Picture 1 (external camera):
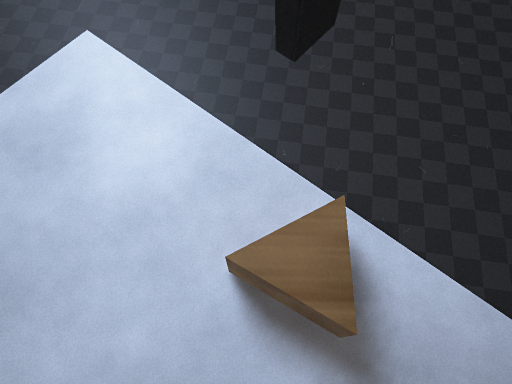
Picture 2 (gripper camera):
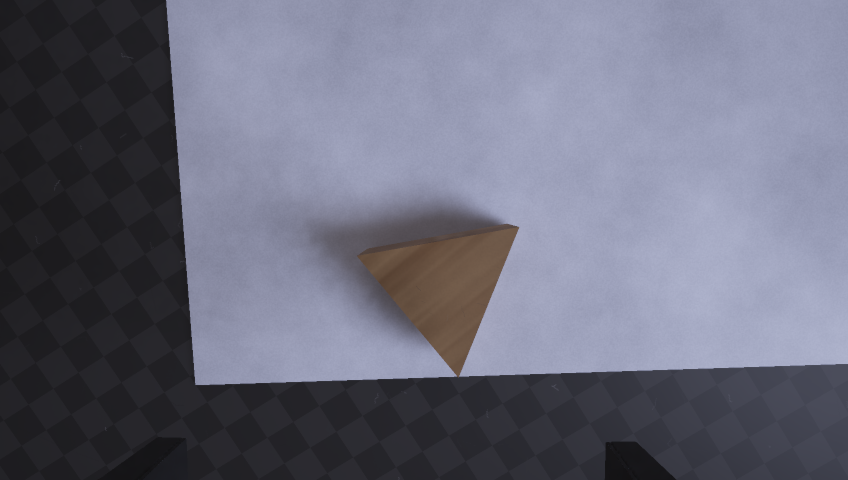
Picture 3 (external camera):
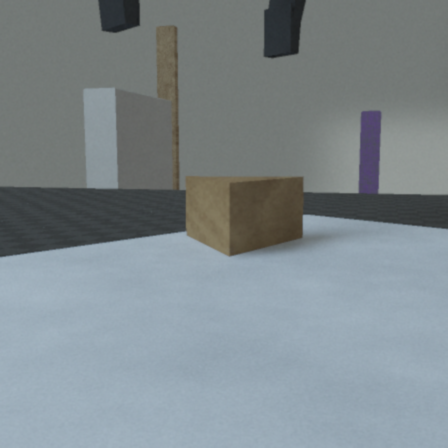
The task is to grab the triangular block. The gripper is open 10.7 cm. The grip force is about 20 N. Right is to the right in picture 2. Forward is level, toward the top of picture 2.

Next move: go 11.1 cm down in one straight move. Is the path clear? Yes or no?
No
